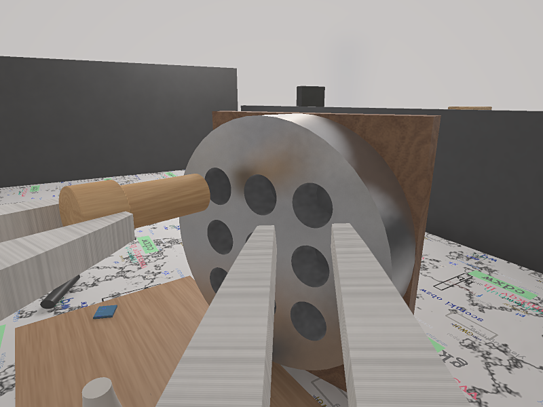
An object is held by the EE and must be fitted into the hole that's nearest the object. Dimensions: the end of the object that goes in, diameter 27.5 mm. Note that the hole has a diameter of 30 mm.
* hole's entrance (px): (217,186)
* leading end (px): (197,192)
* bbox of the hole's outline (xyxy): [204, 167, 231, 204]
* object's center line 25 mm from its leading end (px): (167,198)
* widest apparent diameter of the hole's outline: 38 px
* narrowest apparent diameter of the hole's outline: 26 px
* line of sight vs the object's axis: 55°
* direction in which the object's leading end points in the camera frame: [0.66, -0.19, 0.73]
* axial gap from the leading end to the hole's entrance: 25 mm
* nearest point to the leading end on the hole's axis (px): (192,193)
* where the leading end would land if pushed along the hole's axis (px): (223,185)

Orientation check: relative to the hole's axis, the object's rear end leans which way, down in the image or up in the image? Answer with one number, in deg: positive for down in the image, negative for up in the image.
-2

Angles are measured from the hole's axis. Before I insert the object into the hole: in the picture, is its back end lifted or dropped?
Lifted

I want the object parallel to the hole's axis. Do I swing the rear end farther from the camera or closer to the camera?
closer

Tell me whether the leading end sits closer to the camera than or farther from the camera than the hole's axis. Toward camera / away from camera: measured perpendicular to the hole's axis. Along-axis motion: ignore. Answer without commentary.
closer

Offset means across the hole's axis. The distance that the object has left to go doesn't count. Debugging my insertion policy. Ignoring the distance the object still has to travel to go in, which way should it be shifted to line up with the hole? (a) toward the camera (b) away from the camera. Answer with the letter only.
b
